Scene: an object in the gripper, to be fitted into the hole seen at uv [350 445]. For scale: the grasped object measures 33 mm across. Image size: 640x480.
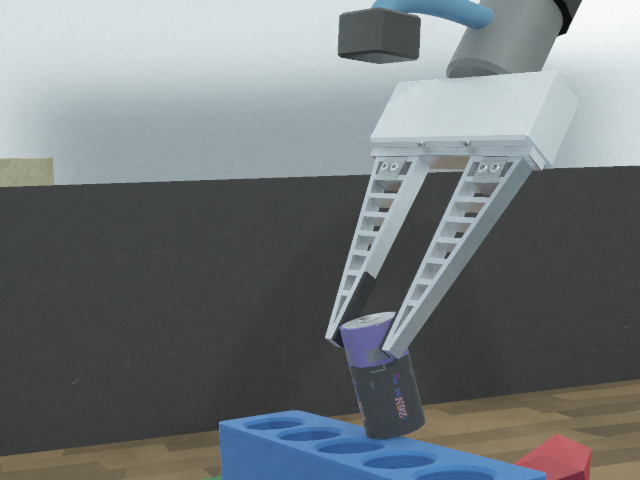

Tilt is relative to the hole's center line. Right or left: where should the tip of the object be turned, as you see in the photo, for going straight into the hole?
left
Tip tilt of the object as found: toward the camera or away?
As found, the tip is tilted 6° away from the camera.
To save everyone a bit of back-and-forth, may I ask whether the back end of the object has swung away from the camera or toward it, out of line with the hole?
Toward
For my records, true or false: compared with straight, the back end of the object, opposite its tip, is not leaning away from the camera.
True
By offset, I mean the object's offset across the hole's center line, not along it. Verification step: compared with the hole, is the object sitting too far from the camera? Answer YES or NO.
YES
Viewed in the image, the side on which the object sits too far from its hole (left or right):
Right
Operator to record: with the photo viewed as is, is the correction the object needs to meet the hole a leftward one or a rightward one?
Leftward
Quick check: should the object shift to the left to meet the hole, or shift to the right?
It should shift to the left.
